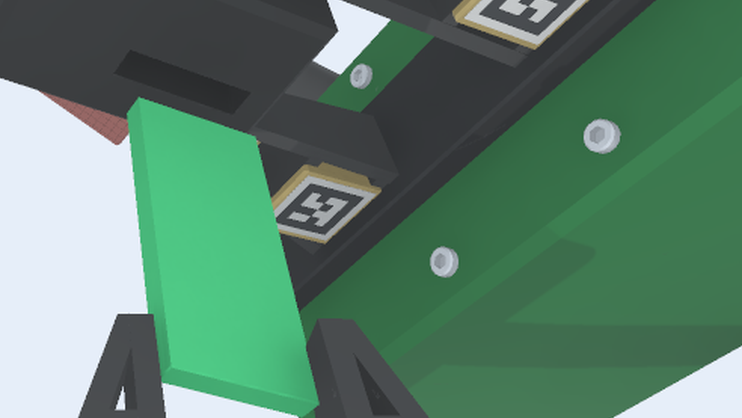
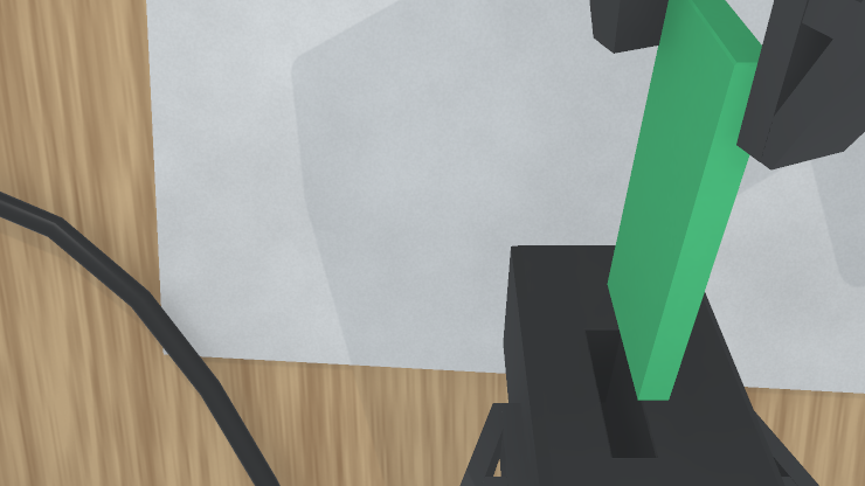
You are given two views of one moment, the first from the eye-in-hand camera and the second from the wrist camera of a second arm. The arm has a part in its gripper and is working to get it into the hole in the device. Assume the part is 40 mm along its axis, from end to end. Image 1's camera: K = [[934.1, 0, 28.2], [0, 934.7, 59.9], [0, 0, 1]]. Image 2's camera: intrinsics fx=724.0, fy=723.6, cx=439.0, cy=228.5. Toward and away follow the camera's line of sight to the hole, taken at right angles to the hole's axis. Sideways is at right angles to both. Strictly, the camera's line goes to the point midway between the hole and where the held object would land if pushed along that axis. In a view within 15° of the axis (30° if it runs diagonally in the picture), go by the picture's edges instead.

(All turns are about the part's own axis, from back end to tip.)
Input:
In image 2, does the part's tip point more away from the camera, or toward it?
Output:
away
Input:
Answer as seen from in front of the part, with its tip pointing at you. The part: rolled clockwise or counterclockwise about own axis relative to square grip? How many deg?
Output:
22° counterclockwise
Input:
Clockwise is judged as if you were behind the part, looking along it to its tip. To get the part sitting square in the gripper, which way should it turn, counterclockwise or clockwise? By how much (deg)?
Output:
22° counterclockwise
